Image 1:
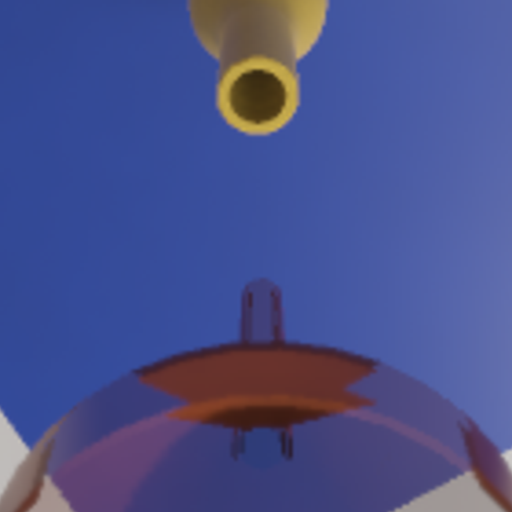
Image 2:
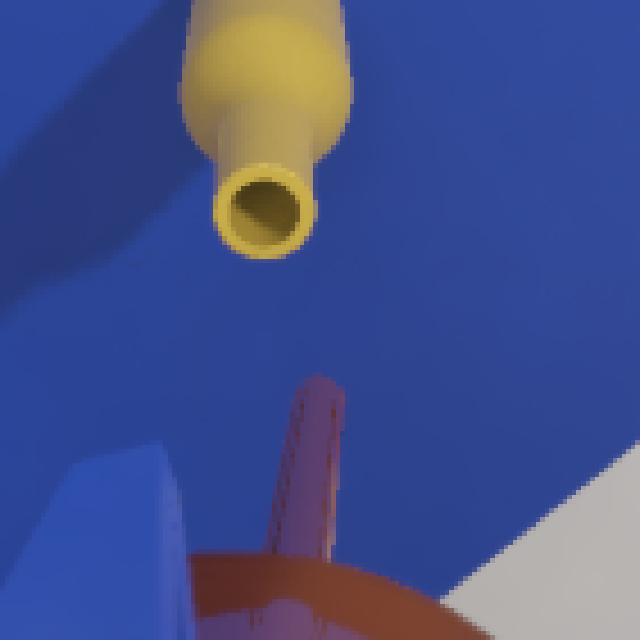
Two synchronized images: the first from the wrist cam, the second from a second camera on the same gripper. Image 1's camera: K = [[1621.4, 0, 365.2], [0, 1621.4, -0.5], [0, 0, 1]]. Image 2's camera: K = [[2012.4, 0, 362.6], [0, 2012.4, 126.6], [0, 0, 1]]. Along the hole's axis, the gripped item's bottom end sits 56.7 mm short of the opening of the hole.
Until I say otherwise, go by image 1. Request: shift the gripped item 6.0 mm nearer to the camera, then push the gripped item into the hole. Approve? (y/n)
No. Swing the gripped item's tail end 5 deg further from the camera, pivoting on its tip. Then make that move, and slide it straight in.
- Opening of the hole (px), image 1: [257, 96]
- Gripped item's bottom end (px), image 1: [261, 297]
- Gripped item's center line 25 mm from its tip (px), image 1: [262, 383]
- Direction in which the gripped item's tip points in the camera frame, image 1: [-0.06, -0.20, 0.98]
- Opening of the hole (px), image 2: [264, 213]
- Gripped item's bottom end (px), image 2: [319, 397]
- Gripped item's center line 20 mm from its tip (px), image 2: [305, 499]
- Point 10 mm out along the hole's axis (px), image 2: [263, 242]
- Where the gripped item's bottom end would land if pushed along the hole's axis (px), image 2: [309, 200]
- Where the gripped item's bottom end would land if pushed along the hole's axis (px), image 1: [261, 132]
